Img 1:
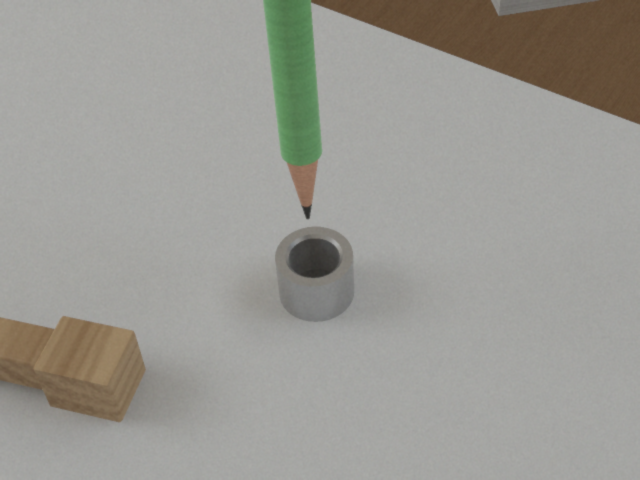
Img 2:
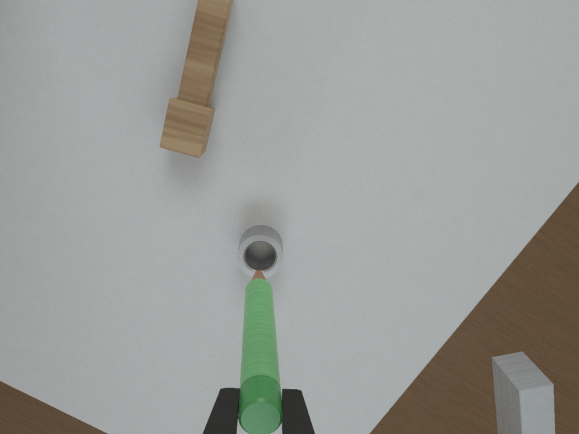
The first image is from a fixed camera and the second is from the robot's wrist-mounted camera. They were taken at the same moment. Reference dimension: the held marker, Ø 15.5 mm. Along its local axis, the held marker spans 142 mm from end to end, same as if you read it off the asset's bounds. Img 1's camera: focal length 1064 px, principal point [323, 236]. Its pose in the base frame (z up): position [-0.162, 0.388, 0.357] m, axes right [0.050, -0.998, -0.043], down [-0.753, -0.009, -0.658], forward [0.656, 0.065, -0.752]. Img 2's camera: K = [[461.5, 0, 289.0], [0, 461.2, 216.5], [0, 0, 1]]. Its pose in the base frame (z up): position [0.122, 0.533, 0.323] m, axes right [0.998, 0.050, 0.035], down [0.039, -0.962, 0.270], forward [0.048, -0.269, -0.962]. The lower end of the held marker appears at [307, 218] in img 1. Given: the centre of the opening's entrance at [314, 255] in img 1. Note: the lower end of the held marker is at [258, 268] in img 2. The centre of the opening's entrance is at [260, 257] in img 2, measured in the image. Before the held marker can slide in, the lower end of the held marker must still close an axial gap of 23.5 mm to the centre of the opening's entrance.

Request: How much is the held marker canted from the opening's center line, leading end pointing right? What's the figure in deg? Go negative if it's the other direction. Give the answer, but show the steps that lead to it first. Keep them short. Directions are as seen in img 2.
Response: Leading end at [258, 268]
50 mm back along its center line: [259, 302]
If it were straight, that would be at [255, 303]
The difference has a component of 3.1 px right
At about 1.87 px/mm, that's 3.1 / 1.87 = 1.7 mm
Its rear end leans asin(1.7 / 50) = 2° that way, so its leading end points left
So: -2
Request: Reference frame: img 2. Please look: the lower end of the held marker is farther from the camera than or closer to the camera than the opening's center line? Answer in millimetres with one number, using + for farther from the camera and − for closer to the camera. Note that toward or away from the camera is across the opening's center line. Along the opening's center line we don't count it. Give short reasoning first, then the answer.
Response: Img 2: leading end at [258, 268], opening at [260, 257]
Img 1: leading end at [307, 218], opening at [314, 255]
Let g be the gap along the axis, d the offset away from img 2's camera, and s the offset to the right in img 2
s ≈ -0.5 mm
In img 2 it looks 7.2 mm out along the axis: 0.35 g + 0.94 d = 7.2
In img 1 it looks 14.9 mm out along the axis: 0.65 g - 0.12 d + 0.75 s = 14.9
Solving: g = 23.3 mm, d = -1.0 mm
So: -1.0
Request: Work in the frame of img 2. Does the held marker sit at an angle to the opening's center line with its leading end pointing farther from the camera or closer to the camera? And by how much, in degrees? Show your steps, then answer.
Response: If it were straight, the held marker would be seen about 22° from end-on
It's seen about 21° from end-on
Its rear end leans 22 - 21 = 1° closer to the camera, so its leading end points farther from the camera
So: 1° farther
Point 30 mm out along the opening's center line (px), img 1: [310, 206]
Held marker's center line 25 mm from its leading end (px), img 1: [303, 172]
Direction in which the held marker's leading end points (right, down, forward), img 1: [0.06, 0.68, 0.73]
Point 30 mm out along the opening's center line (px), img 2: [258, 274]
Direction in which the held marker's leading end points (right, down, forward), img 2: [-0.07, -0.26, 0.96]
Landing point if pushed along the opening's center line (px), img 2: [259, 255]
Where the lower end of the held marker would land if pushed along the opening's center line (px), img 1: [311, 256]
